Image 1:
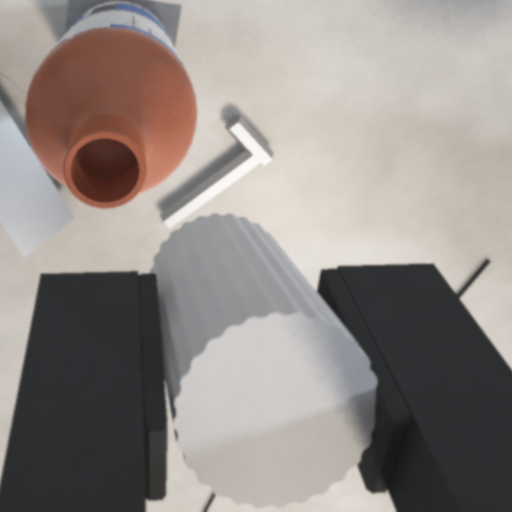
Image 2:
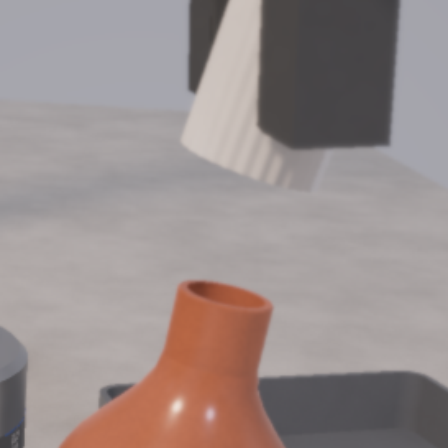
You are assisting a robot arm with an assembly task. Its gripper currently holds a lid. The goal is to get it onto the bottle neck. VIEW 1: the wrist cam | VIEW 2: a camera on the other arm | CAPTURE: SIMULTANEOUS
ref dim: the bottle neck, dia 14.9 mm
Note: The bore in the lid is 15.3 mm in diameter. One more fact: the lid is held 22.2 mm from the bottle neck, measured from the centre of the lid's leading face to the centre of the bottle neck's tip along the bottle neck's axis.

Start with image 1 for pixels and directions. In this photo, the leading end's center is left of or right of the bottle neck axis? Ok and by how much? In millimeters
Right, 15.8 mm
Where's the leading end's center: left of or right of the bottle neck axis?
Right
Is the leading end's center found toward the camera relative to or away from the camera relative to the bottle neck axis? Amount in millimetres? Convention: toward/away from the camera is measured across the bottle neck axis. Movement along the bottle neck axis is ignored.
Away, 8.3 mm
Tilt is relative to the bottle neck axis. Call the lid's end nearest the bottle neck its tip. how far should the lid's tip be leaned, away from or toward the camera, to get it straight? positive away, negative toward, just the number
-6°
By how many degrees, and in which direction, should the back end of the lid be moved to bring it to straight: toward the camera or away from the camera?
6°, away from the camera
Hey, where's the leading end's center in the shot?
[218, 280]
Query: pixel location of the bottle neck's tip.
[105, 170]
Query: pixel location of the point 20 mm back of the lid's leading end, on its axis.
[264, 383]
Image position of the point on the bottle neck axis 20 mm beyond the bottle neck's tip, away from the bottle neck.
[98, 229]
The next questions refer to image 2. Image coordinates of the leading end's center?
[249, 164]
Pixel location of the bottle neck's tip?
[226, 294]
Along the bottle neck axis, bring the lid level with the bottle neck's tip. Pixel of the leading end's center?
[212, 322]
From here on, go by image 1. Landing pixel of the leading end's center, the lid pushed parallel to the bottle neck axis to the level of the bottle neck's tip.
[196, 204]
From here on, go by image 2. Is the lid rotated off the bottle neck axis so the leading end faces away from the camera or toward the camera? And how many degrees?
Away, 1°
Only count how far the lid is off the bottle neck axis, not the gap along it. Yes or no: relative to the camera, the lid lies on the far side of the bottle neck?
No
